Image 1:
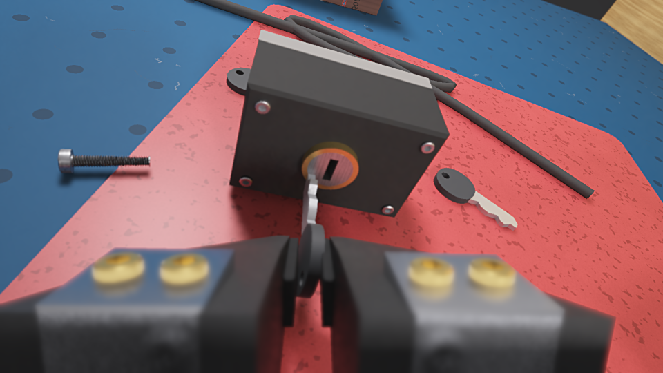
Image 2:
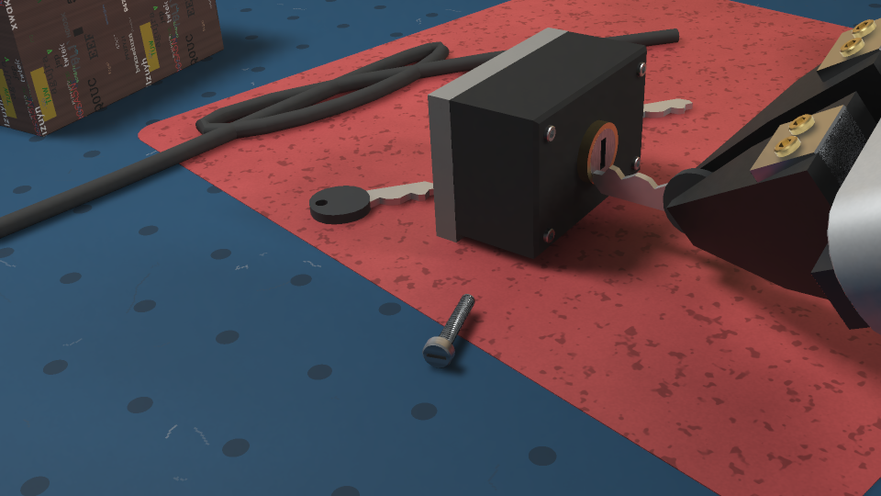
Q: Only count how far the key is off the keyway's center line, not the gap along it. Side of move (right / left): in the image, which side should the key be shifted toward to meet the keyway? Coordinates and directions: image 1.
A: Right
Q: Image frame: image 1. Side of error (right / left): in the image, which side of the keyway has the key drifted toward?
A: Left
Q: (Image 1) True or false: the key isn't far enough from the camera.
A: False
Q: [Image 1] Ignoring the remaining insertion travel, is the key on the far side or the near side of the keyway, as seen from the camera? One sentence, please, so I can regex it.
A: It is on the far side.
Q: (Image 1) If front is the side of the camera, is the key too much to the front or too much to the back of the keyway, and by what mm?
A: Too much to the back, 3.0 mm.
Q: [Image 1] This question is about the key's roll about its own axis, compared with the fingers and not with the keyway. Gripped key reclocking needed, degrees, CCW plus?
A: +14°
